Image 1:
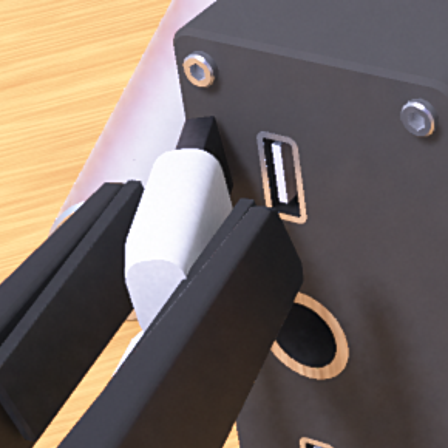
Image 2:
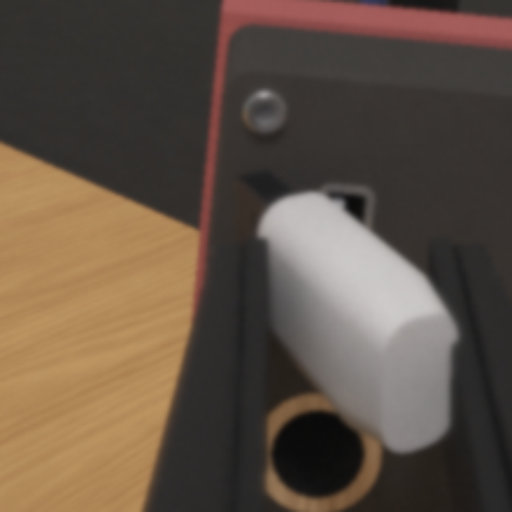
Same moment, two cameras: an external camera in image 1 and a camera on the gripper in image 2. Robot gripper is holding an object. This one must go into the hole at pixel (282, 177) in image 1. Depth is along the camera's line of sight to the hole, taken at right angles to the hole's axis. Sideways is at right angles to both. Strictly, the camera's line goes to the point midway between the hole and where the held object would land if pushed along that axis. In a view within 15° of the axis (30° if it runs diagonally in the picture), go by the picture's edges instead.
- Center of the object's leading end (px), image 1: (209, 152)
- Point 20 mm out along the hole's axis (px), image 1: (203, 249)
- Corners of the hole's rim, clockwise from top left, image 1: (262, 136), (291, 143), (301, 218), (272, 210)
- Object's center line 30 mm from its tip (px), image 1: (172, 269)
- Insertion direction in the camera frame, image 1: [0.50, -0.55, 0.66]
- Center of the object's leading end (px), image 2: (251, 219)
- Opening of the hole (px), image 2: (341, 241)
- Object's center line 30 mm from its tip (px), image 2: (378, 342)
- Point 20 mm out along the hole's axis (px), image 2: (355, 321)
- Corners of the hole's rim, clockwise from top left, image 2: (326, 190), (367, 194), (356, 291), (316, 287)
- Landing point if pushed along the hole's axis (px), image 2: (251, 215)
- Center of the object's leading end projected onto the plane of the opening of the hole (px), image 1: (214, 148)
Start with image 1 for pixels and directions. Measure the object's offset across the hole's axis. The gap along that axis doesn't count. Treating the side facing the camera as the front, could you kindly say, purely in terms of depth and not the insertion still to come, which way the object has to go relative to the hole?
Toward the front
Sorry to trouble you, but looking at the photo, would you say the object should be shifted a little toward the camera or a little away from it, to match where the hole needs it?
toward
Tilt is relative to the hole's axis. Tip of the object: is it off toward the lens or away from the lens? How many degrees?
Away from the lens, 19°
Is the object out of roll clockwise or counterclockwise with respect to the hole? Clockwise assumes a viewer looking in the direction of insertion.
Counterclockwise
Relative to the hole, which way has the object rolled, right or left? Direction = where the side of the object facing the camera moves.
Left
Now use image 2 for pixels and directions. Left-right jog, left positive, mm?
-11 mm
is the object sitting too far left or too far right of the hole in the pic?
too far left
